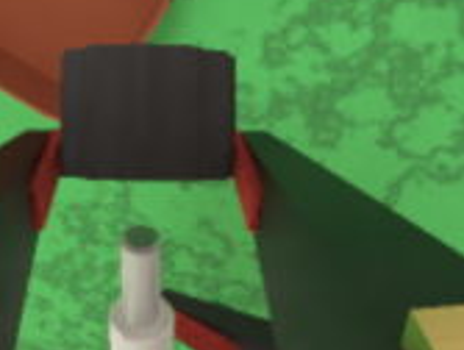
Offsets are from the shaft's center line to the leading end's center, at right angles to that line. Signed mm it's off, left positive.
-1 mm
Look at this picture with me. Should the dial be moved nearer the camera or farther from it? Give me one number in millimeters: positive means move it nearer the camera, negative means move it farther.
-2 mm
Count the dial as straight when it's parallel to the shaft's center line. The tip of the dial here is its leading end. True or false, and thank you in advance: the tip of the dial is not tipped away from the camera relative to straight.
True
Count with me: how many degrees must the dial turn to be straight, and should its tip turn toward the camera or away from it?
36.6 degrees, away from the camera.
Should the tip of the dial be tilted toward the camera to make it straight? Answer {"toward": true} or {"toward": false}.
{"toward": false}
